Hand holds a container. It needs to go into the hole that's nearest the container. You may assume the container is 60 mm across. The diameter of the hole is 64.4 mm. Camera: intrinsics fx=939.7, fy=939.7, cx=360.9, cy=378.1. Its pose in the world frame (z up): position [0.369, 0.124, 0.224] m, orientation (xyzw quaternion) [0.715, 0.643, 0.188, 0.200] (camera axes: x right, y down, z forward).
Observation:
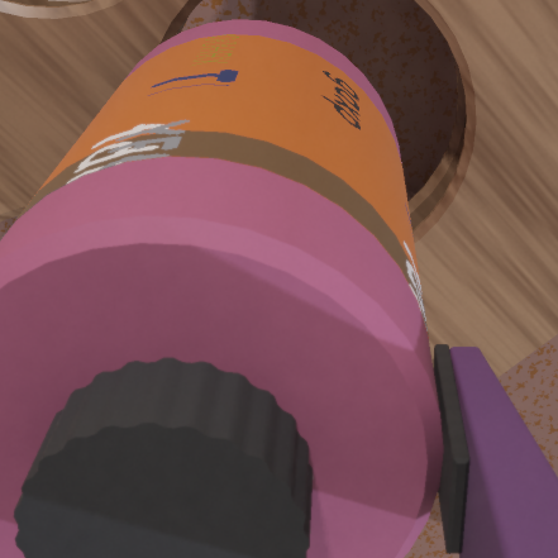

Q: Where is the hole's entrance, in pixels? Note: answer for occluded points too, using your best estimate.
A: [311, 128]
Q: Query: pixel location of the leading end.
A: [253, 172]
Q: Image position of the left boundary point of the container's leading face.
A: [114, 144]
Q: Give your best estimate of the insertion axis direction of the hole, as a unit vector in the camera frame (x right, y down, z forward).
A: [-0.01, -0.53, 0.85]
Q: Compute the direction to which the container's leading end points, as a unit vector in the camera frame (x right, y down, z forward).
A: [-0.02, -0.53, 0.85]
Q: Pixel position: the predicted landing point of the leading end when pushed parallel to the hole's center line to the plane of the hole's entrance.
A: [256, 159]
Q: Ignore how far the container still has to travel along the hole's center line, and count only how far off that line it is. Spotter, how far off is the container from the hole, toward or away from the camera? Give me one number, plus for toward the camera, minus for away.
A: -9.0 mm
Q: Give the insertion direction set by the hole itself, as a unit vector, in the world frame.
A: [0.00, 0.00, -1.00]
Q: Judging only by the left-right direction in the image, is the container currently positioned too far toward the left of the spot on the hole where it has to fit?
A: Yes
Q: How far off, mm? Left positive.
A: 10.1 mm
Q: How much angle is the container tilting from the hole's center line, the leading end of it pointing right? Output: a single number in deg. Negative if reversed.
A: 0
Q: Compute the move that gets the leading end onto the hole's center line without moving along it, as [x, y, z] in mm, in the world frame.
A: [-5.3, 12.4, 0.0]
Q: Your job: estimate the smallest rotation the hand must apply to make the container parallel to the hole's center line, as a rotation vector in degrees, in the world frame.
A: [0, 0, 0]
